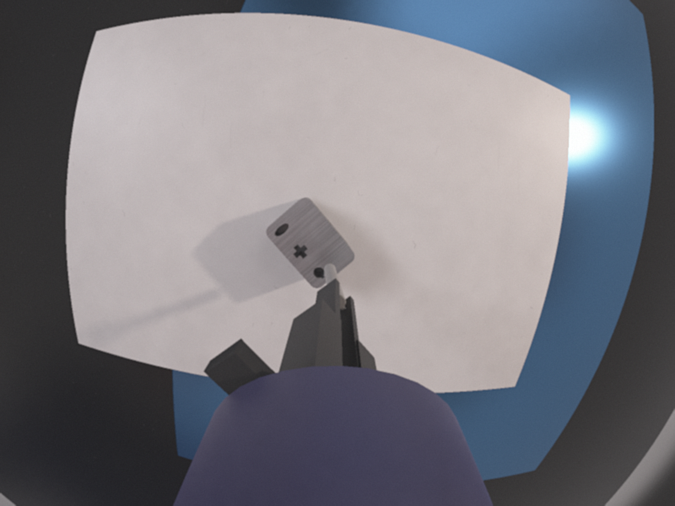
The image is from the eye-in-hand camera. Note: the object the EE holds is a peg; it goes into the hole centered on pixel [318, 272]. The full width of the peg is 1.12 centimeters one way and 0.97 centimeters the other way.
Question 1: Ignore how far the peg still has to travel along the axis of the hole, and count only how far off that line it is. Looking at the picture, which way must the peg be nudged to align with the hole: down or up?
Down
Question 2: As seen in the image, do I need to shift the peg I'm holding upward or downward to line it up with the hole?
downward
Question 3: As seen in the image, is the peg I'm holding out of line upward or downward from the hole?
upward
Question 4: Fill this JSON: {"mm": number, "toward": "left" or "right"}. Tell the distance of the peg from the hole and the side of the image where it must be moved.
{"mm": 9, "toward": "left"}
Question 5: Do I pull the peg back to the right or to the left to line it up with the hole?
left
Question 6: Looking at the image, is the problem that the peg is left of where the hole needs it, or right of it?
It's right of it.
